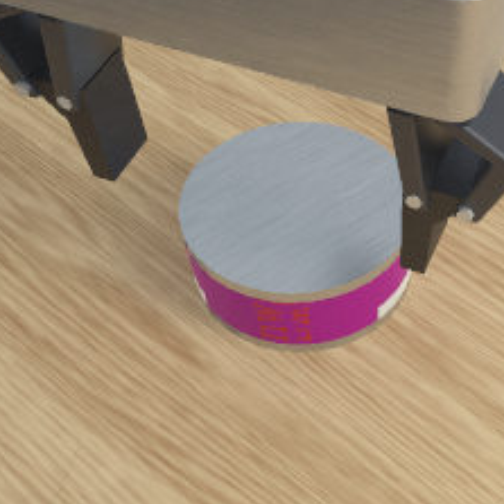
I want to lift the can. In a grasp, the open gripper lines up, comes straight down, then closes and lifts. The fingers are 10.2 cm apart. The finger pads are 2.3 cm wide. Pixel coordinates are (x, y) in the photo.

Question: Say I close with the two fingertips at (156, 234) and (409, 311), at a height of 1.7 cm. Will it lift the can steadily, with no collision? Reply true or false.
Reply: true
